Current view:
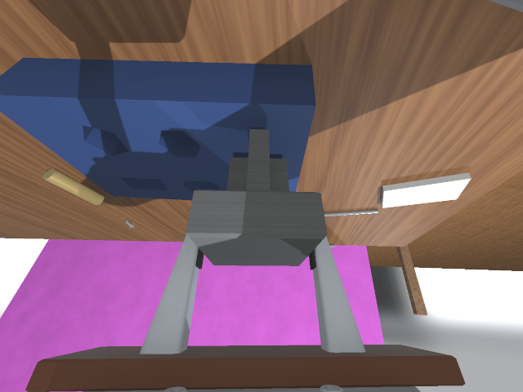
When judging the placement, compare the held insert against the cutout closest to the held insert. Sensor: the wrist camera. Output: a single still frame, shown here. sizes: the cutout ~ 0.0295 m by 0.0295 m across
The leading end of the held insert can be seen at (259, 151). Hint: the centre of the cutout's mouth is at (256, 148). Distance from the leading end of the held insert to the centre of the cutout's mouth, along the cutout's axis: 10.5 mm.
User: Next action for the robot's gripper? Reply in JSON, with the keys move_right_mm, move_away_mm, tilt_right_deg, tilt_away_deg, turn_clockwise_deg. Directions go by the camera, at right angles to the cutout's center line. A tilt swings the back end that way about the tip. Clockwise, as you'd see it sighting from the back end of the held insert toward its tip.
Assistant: {"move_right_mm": -1.3, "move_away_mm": 9.3, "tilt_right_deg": -4, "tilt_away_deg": 1, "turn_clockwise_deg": -3}
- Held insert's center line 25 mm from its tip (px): (258, 194)
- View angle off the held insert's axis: 47°
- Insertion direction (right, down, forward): [0.06, -0.87, 0.49]
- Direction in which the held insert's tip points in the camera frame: [0.00, -0.87, 0.50]
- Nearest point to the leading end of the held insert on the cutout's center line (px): (255, 163)
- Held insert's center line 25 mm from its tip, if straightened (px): (254, 194)
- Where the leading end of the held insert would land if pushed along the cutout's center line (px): (260, 136)
